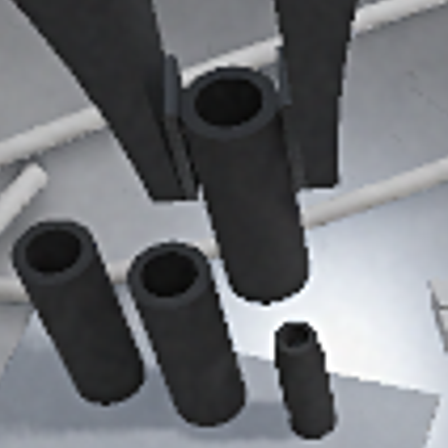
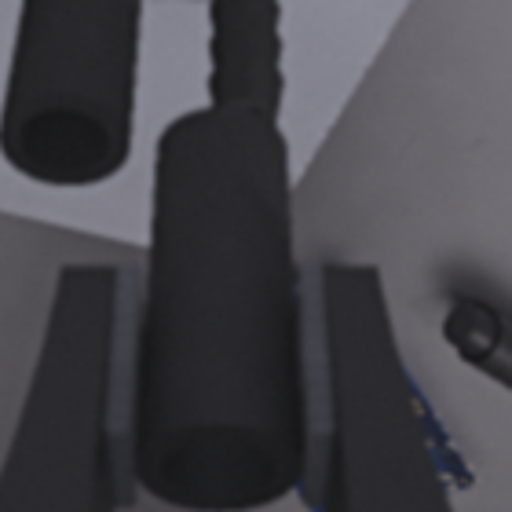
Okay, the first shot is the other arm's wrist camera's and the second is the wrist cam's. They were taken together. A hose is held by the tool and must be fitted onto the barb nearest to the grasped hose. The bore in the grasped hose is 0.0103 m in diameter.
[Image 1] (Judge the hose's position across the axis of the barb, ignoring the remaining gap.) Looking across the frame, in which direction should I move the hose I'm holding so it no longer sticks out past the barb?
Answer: To the right.

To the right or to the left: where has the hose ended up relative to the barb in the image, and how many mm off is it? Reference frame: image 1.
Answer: To the left, 2.2 mm

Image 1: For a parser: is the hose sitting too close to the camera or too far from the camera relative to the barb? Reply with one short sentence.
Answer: It is too far from the camera.

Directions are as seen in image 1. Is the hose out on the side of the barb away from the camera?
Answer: Yes

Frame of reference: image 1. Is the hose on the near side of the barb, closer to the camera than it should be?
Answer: No
